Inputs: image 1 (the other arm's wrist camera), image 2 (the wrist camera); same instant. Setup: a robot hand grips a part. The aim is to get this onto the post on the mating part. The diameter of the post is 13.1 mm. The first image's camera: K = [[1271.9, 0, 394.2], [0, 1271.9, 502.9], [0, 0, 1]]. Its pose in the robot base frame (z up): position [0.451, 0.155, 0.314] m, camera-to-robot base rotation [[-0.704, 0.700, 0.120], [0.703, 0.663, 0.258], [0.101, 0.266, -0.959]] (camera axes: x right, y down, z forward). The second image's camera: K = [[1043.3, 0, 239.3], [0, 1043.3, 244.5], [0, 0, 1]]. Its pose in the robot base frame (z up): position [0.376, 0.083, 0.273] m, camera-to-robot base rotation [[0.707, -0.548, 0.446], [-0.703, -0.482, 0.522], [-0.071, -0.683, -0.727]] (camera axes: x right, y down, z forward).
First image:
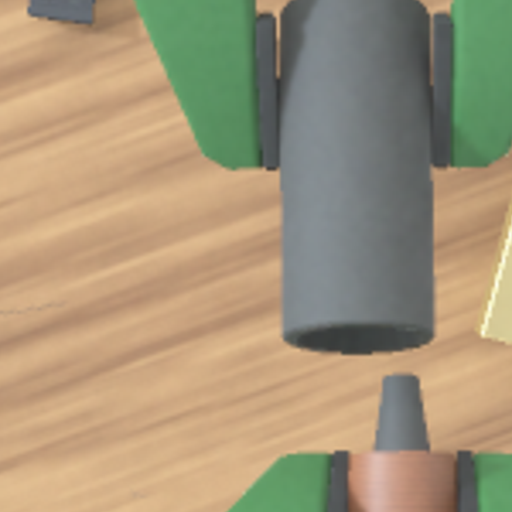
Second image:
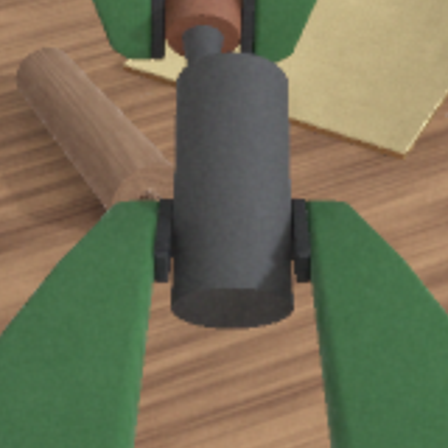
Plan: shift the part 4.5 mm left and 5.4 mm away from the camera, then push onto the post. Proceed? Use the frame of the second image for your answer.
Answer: Not yet. Tilt the part's rear end 3° towards the camera, pivoting on its leading end. Then make that move, and slide it straight on.
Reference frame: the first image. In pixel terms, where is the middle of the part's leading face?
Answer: (358,339)
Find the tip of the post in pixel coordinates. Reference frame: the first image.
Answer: (400,376)
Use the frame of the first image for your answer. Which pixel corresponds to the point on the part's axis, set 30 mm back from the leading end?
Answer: (355,70)
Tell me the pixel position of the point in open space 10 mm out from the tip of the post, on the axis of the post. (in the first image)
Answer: (399,287)
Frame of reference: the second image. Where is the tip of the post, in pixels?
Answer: (202,84)
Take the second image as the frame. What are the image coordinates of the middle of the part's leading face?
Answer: (232,82)
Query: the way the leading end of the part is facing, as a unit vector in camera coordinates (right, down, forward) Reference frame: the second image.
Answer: [0.00, -0.92, 0.39]
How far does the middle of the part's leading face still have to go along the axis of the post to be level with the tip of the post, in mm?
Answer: 3.3 mm
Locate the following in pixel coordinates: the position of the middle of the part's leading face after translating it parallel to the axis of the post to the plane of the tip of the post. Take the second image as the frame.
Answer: (232,64)
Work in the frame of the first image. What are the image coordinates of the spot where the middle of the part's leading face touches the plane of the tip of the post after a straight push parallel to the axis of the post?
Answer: (359,370)
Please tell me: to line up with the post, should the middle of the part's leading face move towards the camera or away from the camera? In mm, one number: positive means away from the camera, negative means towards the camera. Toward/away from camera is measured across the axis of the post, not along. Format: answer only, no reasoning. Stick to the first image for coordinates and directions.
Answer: +5.3
